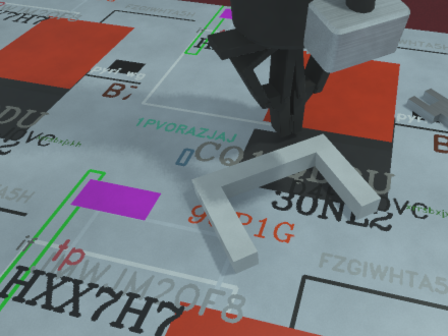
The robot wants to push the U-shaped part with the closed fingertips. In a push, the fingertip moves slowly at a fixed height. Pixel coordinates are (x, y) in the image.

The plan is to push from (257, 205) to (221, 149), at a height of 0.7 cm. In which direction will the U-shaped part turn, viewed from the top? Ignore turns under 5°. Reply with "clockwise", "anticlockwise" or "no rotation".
clockwise
